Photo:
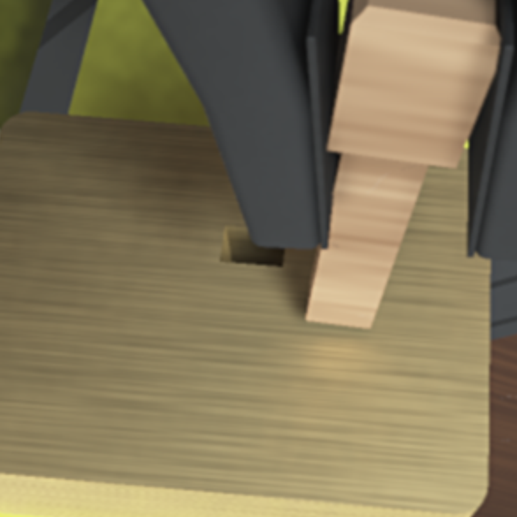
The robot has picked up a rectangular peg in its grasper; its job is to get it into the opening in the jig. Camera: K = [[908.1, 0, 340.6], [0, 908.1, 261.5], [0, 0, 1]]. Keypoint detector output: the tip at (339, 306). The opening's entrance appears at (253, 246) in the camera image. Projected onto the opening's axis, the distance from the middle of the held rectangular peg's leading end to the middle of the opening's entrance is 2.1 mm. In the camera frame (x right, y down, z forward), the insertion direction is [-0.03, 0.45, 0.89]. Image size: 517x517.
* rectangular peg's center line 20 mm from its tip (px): (363, 219)
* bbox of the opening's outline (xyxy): [219, 225, 287, 267]
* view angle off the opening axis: 28°
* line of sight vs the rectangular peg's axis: 29°
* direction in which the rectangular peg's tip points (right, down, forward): [-0.13, 0.50, 0.85]
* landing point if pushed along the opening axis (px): (339, 312)
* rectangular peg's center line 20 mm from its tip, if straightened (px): (344, 230)
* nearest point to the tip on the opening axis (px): (252, 238)

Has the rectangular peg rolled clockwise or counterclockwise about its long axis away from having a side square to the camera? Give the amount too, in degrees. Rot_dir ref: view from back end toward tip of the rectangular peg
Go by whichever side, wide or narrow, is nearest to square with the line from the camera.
counterclockwise, 9°

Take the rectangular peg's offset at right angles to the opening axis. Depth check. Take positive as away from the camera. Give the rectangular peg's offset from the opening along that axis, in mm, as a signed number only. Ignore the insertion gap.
-10

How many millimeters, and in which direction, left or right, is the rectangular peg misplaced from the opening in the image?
11 mm, right

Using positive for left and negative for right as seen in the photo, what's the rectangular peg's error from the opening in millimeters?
-11 mm

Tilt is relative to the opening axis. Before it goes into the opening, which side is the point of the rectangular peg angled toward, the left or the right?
It's angled toward the left.

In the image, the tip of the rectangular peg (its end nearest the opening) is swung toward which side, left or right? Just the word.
left

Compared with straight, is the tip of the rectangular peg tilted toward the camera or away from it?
The tip is tilted 4° toward the camera.

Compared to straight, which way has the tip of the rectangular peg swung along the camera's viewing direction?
Toward the camera
